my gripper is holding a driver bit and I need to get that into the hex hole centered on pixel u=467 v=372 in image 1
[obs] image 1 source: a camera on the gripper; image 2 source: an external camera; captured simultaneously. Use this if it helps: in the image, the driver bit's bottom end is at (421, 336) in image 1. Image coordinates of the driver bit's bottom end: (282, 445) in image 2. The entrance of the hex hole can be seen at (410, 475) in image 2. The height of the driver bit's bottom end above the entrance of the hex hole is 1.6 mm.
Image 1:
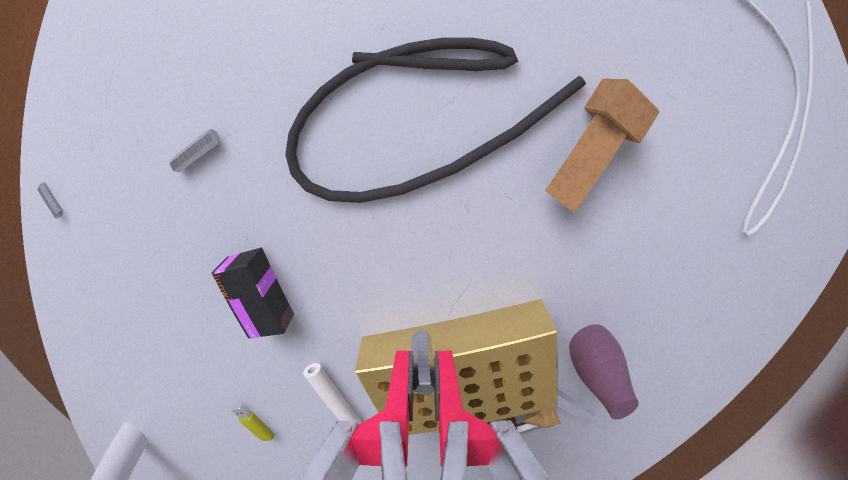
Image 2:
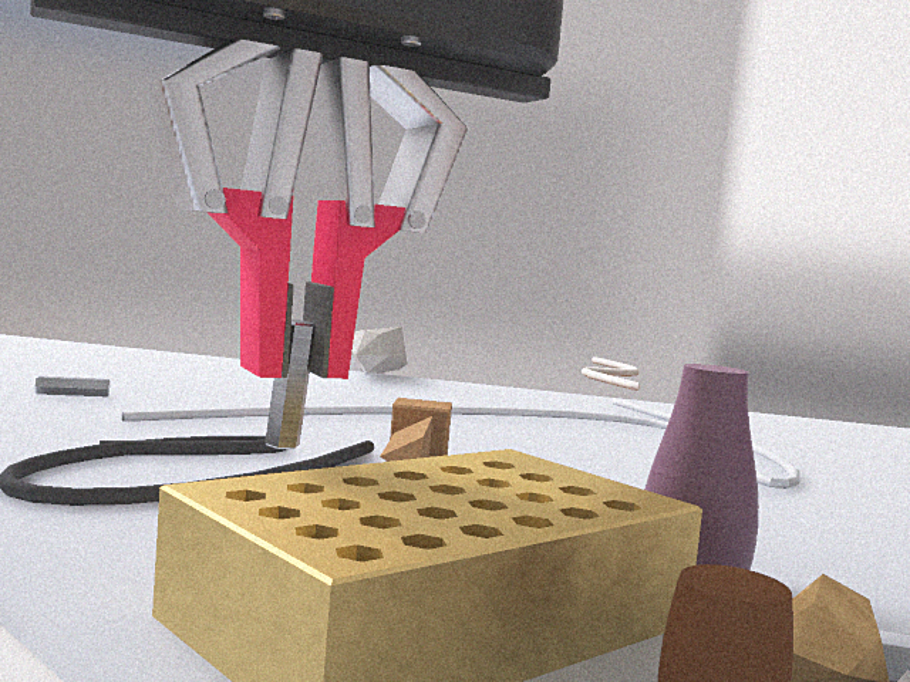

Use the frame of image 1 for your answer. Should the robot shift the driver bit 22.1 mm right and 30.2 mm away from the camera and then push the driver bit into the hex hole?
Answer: Not yet. Tilt the driver bit's tail end 3° left and 2° toward the camera, pivoting on its tip. Twist it 14° counterclockwise, as seen from its tail end. Then make that move, and push it straight in.
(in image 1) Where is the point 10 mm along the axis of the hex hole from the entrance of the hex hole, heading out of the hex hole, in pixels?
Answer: (469, 386)
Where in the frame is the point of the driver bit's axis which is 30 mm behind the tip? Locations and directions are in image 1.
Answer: (424, 384)
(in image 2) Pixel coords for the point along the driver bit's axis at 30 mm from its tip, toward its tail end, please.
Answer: (297, 333)
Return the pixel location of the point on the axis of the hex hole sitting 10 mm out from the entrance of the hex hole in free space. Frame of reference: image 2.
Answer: (414, 436)
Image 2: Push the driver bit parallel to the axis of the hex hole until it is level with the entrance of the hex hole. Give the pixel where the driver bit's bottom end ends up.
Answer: (281, 451)
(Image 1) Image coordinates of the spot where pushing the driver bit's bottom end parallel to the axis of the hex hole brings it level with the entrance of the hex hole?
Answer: (421, 334)
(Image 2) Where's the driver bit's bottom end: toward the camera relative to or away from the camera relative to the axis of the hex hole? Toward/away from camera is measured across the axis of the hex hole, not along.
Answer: Away
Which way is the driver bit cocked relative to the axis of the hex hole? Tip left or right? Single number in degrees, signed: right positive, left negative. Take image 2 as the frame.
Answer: -4
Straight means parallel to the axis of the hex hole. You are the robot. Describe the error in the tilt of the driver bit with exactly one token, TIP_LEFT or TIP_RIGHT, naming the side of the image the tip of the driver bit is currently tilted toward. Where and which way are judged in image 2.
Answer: TIP_LEFT
